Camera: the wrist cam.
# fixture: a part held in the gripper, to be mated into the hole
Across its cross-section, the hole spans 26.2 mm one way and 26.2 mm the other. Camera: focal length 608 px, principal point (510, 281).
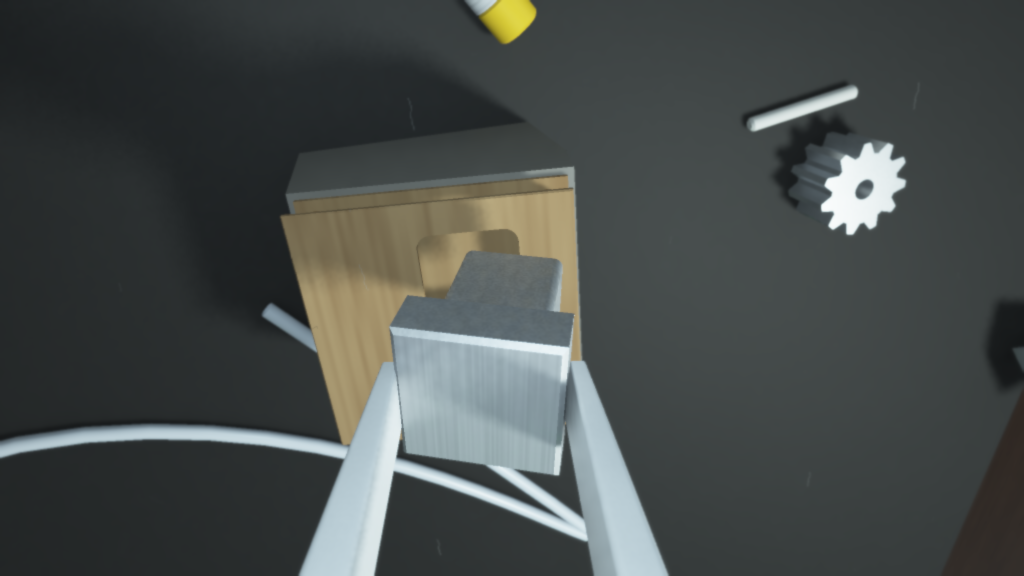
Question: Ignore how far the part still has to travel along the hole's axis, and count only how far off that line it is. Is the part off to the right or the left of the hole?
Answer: It's off to the right.

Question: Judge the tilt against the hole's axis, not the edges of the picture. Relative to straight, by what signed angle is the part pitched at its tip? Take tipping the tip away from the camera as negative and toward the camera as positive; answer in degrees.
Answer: +6°

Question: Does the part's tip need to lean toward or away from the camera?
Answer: It needs to lean away from the camera.

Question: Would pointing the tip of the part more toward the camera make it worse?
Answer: Yes

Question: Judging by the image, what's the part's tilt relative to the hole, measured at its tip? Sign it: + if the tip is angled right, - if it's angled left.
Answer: 12°

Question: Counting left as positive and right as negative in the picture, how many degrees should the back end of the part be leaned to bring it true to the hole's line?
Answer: -12°

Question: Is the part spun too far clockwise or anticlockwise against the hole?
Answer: clockwise

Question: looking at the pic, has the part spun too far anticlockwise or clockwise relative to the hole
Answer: clockwise

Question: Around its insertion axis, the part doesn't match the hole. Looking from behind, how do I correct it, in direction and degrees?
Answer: Counter-clockwise by 6°

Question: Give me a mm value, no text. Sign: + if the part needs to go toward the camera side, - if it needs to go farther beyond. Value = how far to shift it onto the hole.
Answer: -2
